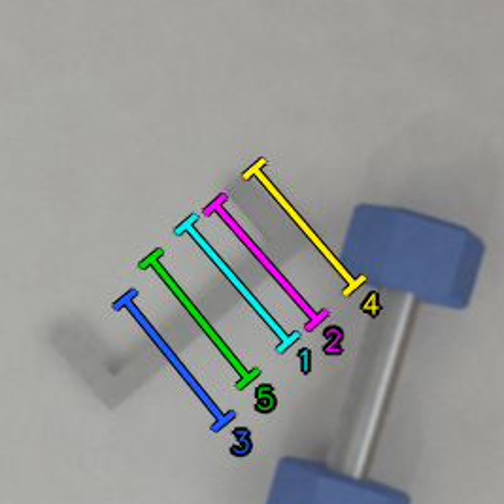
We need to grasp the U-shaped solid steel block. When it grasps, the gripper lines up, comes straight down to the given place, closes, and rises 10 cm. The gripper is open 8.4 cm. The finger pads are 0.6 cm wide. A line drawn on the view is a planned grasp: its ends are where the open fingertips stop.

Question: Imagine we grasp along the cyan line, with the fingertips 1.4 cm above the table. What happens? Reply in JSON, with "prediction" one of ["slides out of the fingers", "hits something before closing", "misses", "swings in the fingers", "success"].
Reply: {"prediction": "misses"}
